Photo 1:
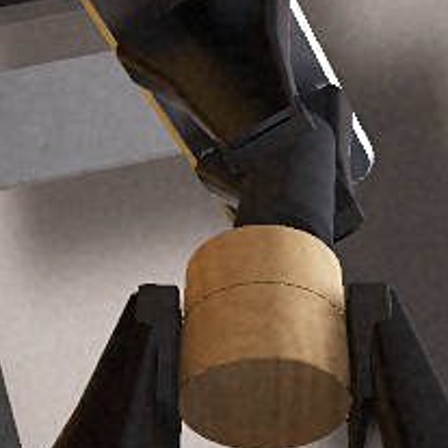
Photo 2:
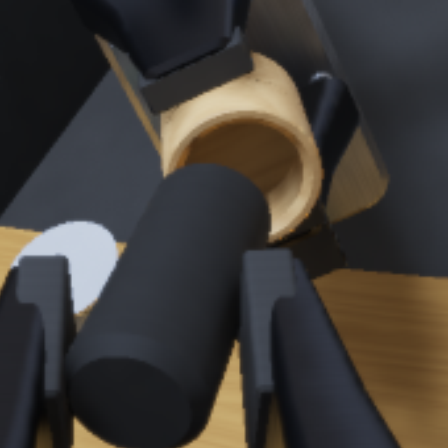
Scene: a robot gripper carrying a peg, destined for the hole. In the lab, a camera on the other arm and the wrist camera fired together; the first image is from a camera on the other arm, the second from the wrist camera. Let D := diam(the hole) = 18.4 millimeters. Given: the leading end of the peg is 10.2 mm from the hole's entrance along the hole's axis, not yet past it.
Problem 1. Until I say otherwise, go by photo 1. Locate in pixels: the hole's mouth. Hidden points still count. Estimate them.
(263,277)
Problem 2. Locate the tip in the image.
(280,248)
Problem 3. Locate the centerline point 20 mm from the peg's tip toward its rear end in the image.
(288,192)
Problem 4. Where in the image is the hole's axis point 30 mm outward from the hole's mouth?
(262,152)
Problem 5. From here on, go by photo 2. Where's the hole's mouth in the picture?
(243,181)
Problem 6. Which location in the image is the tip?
(213,211)
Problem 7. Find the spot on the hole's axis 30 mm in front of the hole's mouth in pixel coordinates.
(264,294)
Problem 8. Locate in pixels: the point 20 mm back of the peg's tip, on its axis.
(179,291)
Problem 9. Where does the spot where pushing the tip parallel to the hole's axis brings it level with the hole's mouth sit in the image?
(209,177)
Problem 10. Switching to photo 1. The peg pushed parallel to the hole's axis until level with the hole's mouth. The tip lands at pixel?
(281,295)
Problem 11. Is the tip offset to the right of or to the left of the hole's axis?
Right
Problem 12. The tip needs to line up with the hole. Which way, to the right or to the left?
Left
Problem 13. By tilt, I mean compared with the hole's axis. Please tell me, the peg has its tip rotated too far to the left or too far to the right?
Too far to the left.
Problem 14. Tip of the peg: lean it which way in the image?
Right
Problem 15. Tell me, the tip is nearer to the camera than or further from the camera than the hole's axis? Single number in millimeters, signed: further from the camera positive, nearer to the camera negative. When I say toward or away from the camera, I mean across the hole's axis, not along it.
4.4
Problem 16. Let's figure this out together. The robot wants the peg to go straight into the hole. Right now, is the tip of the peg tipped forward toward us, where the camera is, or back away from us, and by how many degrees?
Forward toward us, 15 degrees.
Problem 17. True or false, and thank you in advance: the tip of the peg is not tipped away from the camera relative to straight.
True
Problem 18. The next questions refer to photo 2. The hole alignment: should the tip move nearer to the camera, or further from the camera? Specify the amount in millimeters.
1.6 mm further
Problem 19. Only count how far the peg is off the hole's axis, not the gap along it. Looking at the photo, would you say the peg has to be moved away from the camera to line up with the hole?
Yes
